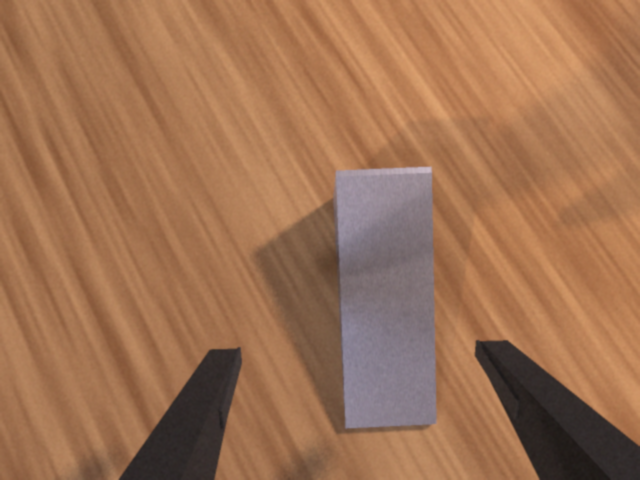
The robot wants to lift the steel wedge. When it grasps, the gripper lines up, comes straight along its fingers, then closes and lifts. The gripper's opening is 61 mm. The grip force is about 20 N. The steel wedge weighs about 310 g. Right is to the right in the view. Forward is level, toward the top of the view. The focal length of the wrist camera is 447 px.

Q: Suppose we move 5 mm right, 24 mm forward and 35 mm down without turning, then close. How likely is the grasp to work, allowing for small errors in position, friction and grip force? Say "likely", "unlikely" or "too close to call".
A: likely

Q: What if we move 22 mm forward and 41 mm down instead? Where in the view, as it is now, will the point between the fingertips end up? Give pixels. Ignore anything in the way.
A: [347, 285]

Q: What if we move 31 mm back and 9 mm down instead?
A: [357, 468]

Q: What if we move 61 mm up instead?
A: [399, 366]

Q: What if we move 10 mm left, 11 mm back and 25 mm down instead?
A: [319, 383]

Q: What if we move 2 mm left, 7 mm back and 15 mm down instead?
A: [347, 373]

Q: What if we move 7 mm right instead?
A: [385, 351]
